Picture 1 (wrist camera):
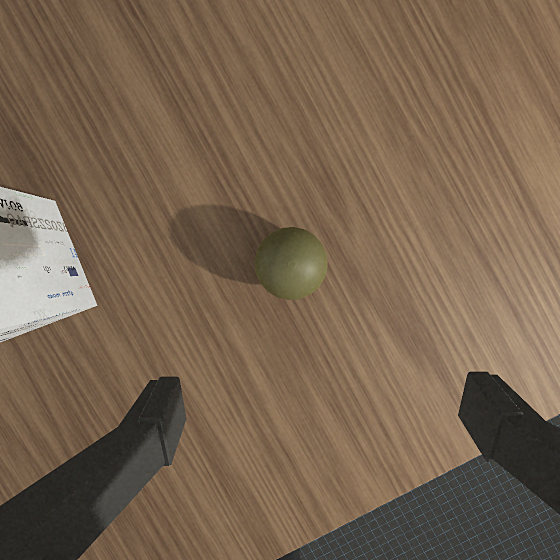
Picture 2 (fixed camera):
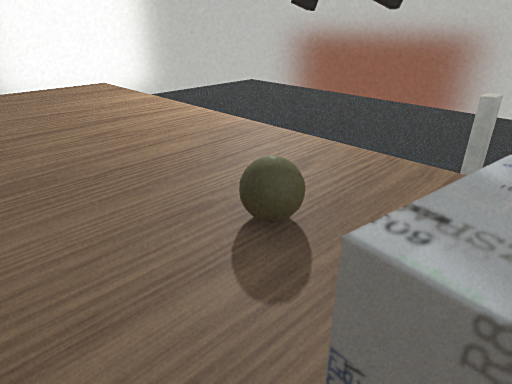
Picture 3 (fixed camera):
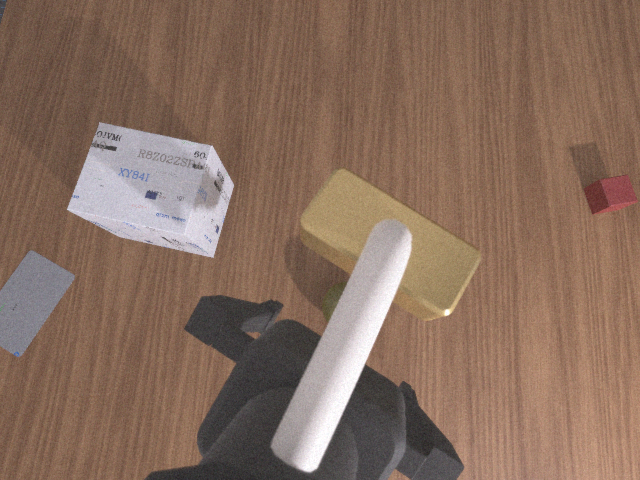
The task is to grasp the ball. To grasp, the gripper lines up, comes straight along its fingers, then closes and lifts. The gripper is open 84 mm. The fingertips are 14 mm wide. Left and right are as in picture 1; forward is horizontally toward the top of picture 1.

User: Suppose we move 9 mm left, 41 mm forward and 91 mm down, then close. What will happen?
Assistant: It slips out of the fingers as they lift.

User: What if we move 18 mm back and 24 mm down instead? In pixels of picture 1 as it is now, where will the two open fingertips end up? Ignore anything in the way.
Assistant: (203, 418) and (427, 415)

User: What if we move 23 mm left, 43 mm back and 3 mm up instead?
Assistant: (106, 540) and (383, 538)

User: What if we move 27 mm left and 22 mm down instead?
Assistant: (126, 374) and (355, 370)
